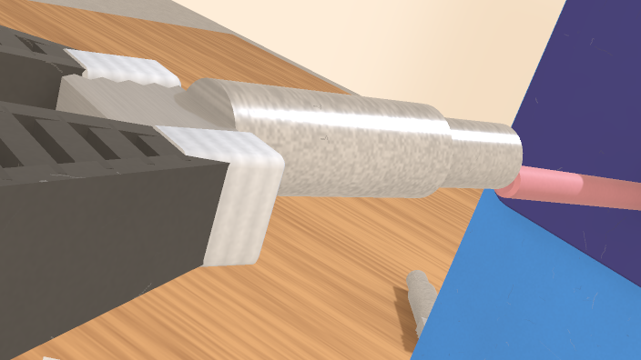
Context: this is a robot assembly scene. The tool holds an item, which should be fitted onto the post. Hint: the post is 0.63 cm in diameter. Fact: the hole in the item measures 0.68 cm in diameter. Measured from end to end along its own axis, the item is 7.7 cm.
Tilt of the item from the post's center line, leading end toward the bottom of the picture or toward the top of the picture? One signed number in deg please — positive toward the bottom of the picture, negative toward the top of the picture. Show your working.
Leading end at x=497, y=156
30 mm back along its center line: x=374, y=148
If it were straight, that would be at x=386, y=139
The difference has a component of 10.4 px toward the bottom of the picture
At about 6.46 px/mm, that's 10.4 / 6.46 = 1.6 mm
Its back end leans asin(1.6 / 30) = 3° that way, so its leading end points toward the top of the picture
So: -3
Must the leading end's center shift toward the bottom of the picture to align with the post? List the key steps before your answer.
Leading end at x=497, y=156, post at x=503, y=180
Gap along the axis ≈ 3.3 mm
Pushed straight on, it lands at x=508, y=157
Its miss has a component of 22.9 px toward the top of the picture
Scale that way ≈ 5.48 px/mm
Offset = 22.9 / 5.48 = 4.2 mm
So: Yes
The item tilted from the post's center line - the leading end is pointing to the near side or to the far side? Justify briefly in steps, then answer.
If it were straight, the item would be seen about 35° from end-on
It's seen about 40° from end-on
Its back end leans 40 - 35 = 5° to the far side, so its leading end points to the near side
So: Near side
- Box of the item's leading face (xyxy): [473, 123, 523, 188]
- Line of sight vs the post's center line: 35°
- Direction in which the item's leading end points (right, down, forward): [0.72, -0.02, 0.69]
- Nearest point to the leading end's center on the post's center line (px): x=493, y=179
